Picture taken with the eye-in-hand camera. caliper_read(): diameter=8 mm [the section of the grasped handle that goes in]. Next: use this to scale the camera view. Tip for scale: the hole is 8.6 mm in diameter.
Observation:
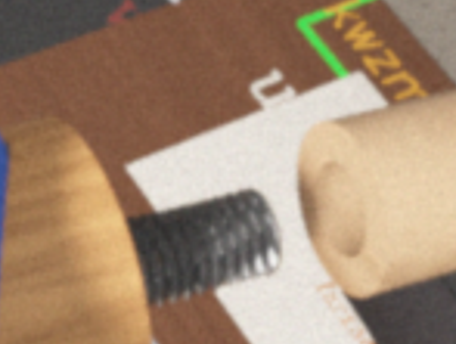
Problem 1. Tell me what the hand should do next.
It's lined up and straight, so slide it straight in.
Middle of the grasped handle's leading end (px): (261, 230)
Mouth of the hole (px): (340, 209)
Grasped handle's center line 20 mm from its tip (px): (44, 288)
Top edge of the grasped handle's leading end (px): (250, 187)
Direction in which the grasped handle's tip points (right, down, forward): [0.90, -0.25, 0.36]
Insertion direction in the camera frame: [0.90, -0.25, 0.36]
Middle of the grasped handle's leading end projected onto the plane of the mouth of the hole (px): (340, 209)
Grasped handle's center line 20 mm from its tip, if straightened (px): (44, 288)
